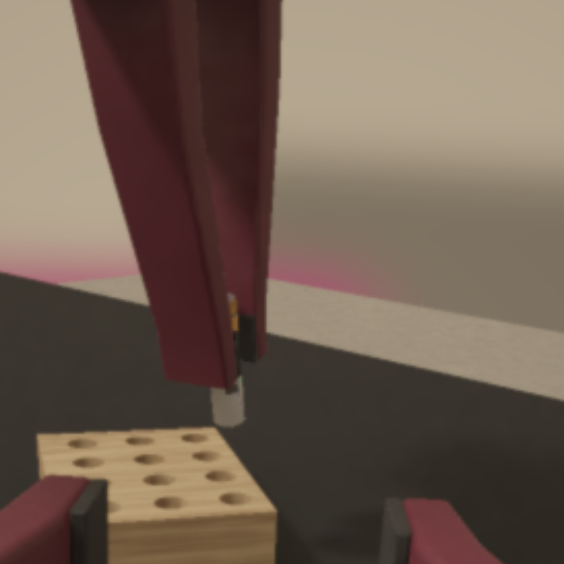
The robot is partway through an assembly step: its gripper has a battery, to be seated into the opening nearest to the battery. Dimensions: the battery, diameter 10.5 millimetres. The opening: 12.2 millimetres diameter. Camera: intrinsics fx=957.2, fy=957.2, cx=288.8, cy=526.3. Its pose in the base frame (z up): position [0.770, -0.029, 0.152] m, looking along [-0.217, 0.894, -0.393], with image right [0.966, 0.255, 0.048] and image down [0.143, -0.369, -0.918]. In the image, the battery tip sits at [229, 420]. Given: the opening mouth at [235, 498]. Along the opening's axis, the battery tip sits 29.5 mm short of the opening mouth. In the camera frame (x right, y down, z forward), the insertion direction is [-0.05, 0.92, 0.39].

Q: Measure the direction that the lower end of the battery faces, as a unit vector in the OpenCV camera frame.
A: [0.04, 0.82, 0.57]

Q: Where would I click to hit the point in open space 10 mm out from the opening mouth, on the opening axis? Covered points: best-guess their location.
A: [236, 472]

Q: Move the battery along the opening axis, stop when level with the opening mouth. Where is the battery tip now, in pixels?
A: [227, 499]

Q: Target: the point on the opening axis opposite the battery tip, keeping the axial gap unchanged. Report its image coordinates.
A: [237, 419]

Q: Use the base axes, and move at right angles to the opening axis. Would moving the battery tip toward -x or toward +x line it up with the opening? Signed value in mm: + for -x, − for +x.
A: -2.5

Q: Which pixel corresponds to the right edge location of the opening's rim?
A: [252, 499]

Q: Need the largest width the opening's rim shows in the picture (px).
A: 34

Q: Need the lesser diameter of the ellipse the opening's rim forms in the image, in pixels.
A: 12

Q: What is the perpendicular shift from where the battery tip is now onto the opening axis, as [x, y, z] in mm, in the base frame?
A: [2.5, 1.9, 0.0]

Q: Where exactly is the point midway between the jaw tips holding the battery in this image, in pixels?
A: [217, 364]

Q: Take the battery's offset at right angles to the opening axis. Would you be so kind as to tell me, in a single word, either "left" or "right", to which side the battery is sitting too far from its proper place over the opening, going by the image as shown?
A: left

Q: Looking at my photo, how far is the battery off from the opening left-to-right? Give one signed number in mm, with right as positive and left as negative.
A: -3.0 mm

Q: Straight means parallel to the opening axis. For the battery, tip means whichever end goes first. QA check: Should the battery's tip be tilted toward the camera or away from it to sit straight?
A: The tip should be tilted 12° toward the camera.

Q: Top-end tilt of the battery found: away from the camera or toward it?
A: The top end is tilted 12° toward the camera.

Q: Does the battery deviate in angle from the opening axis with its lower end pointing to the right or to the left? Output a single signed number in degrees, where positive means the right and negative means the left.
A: 5

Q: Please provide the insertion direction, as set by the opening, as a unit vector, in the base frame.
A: [0.00, 0.00, -1.00]
